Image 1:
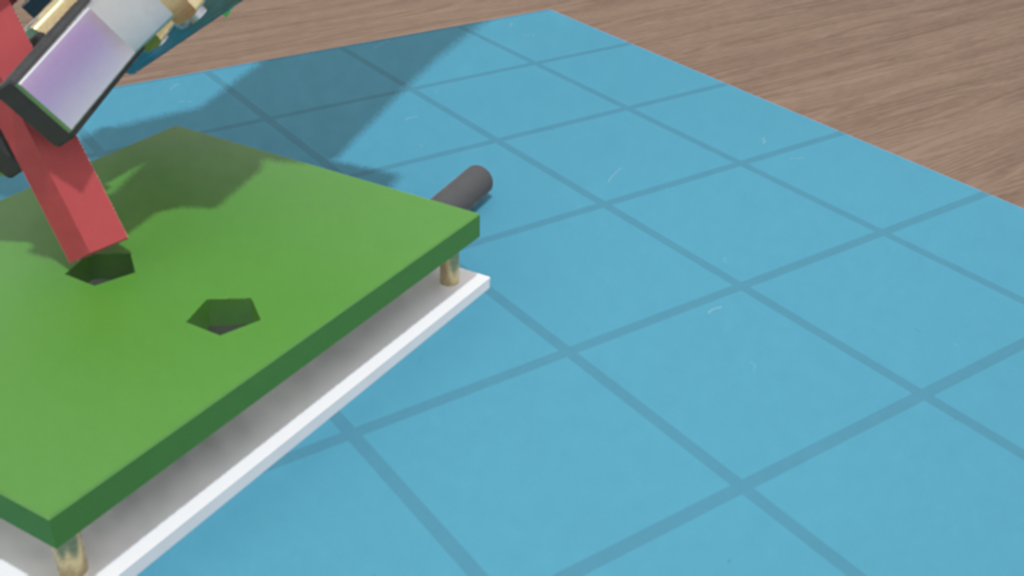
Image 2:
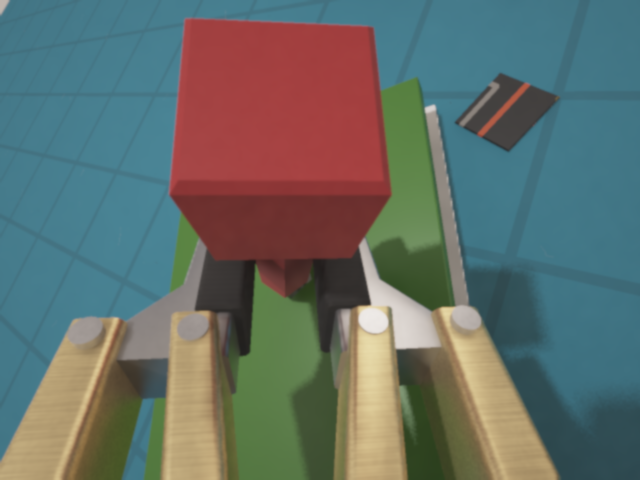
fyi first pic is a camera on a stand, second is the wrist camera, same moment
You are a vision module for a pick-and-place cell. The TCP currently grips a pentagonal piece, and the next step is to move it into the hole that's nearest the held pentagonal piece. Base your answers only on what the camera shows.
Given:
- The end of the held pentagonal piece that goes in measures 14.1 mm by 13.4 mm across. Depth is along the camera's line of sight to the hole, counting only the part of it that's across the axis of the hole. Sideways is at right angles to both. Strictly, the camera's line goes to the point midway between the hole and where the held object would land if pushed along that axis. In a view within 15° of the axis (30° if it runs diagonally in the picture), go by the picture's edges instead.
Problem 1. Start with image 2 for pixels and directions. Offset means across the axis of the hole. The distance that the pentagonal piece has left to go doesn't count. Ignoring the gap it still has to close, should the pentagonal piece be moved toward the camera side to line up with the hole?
No
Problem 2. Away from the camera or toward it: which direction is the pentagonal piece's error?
Toward the camera.
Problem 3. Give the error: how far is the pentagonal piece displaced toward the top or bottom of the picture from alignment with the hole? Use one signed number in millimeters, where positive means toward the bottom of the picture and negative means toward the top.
+0.7 mm
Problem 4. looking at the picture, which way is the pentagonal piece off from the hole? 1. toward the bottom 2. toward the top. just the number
1
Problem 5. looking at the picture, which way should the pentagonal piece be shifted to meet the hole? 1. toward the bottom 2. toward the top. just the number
2
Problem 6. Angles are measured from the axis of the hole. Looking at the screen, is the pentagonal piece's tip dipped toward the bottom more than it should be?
Yes
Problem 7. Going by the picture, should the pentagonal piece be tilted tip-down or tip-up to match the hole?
tip-up
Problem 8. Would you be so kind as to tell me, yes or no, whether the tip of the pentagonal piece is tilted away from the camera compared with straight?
Yes
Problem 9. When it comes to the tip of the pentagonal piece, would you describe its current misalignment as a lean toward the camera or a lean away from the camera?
Away
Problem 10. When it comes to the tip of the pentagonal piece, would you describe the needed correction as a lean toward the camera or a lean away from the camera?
Toward
